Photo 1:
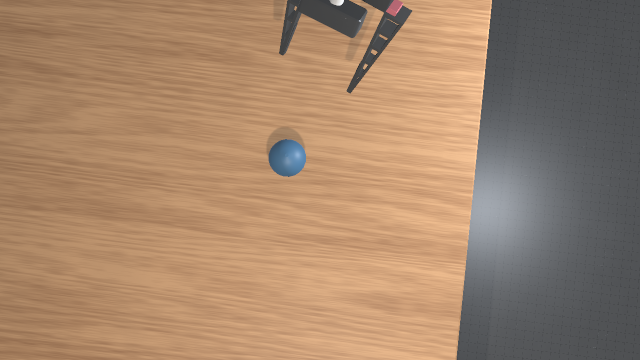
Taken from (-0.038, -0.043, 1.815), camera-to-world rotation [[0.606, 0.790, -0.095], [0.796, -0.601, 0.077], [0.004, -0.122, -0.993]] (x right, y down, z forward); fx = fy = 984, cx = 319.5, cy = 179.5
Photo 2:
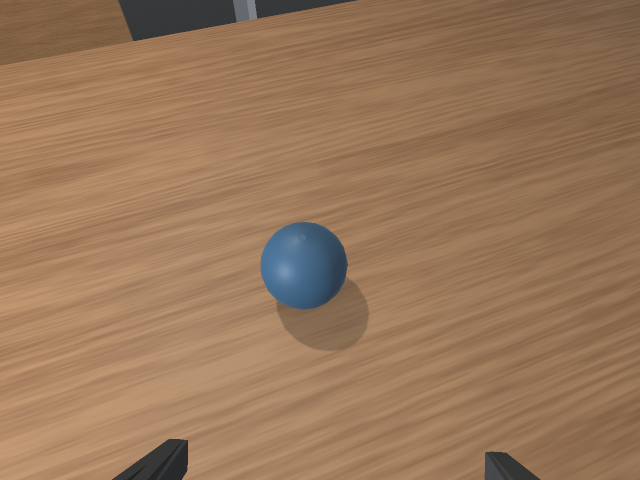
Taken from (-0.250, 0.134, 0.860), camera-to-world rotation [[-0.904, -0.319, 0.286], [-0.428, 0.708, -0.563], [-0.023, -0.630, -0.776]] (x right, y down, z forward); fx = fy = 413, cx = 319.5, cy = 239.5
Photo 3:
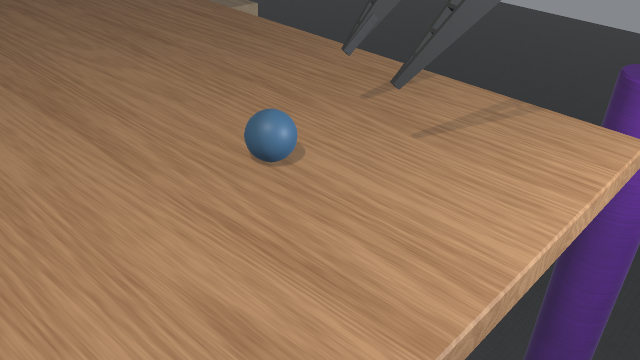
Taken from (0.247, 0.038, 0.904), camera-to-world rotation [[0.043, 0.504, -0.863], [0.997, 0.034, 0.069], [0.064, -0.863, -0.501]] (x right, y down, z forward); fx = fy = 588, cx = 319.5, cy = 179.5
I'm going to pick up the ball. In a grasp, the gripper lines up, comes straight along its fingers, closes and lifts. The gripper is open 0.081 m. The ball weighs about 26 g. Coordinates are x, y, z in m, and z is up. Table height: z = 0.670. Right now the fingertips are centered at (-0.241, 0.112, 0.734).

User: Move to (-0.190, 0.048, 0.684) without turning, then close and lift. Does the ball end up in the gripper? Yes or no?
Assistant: No

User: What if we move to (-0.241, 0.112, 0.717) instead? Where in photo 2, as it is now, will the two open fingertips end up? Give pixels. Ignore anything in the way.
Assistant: (203, 467) and (468, 478)
